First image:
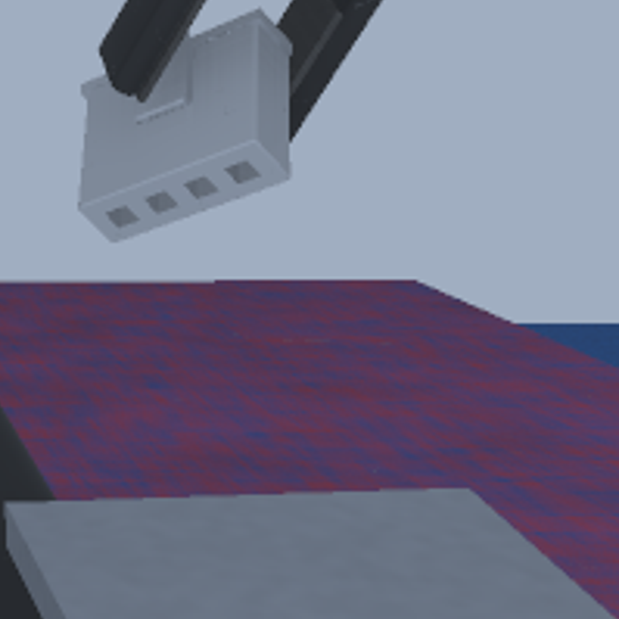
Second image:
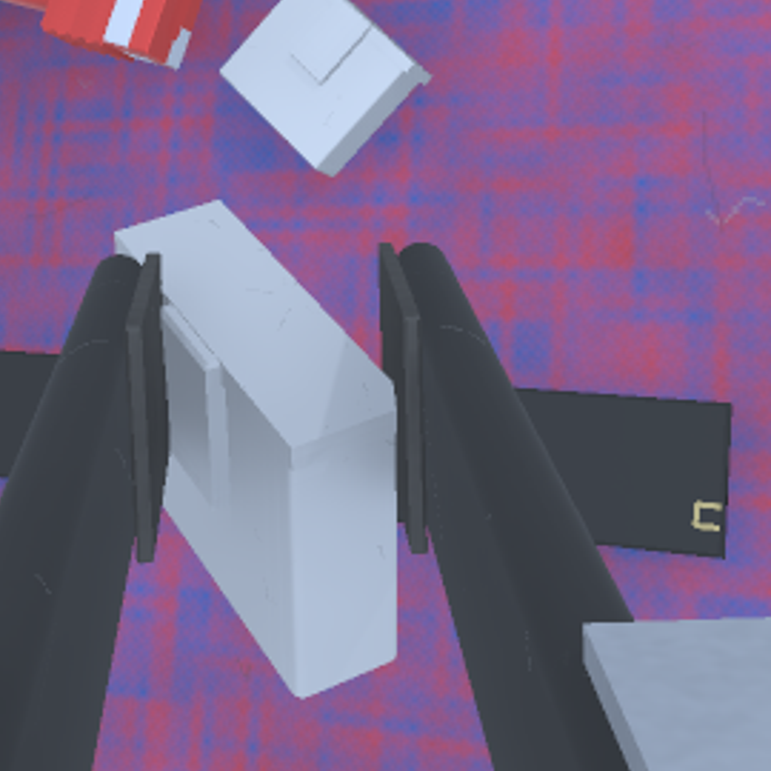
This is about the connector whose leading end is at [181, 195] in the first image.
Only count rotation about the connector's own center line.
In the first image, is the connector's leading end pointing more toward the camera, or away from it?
toward
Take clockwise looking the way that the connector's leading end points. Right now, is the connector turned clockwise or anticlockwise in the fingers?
anticlockwise
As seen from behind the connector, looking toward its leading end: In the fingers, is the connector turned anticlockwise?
yes
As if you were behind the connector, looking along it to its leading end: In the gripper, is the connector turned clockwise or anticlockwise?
anticlockwise
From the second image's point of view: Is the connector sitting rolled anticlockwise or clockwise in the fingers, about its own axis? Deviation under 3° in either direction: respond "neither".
anticlockwise
